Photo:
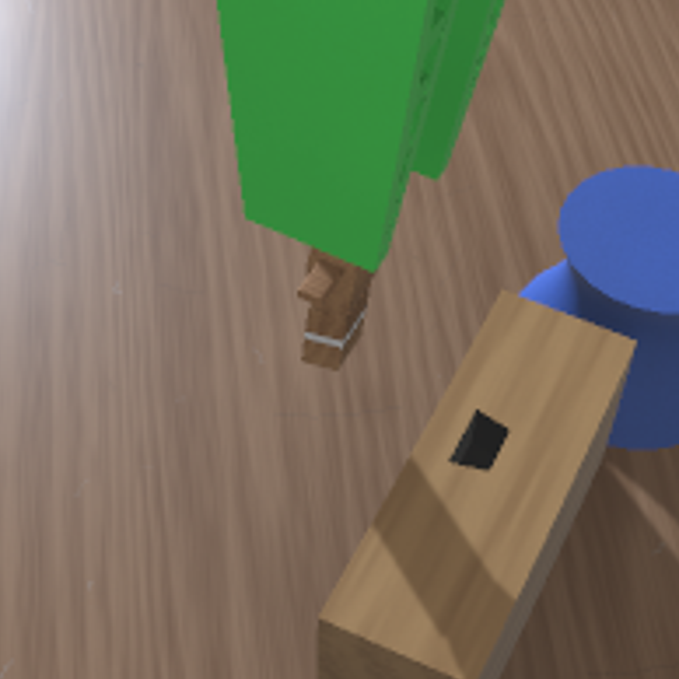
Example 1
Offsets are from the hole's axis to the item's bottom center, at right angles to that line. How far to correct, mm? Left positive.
-21.4 mm
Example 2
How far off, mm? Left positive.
21.4 mm
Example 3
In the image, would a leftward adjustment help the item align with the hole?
No
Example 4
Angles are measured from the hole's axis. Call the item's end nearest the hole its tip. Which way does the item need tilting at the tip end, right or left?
Right
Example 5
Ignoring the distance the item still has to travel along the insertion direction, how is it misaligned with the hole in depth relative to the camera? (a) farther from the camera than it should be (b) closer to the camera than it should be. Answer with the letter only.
a
